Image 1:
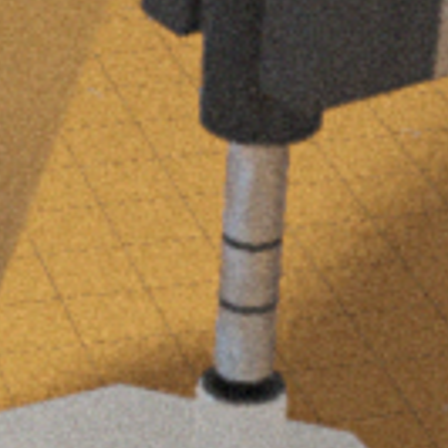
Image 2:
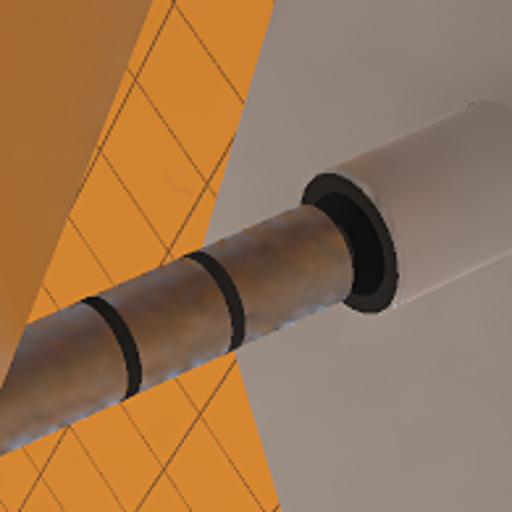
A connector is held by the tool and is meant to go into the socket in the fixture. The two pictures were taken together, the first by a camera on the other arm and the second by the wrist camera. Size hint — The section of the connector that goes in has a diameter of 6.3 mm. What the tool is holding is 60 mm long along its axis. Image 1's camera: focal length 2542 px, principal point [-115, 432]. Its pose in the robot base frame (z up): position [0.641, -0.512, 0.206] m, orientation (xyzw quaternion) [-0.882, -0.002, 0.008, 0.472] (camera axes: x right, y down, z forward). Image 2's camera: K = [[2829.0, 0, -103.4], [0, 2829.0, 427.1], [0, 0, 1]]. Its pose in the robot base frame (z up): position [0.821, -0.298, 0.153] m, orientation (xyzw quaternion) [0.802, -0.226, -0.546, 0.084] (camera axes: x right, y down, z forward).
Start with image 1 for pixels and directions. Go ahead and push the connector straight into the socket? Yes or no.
Yes. It's lined up and straight, so slide it straight in.
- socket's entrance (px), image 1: [242, 383]
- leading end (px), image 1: [243, 372]
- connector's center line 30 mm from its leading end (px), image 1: [260, 119]
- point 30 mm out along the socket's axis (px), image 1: [262, 132]
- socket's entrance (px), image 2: [348, 243]
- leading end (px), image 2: [331, 248]
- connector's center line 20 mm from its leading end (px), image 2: [60, 369]
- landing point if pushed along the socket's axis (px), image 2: [347, 241]
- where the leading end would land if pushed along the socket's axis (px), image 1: [242, 382]
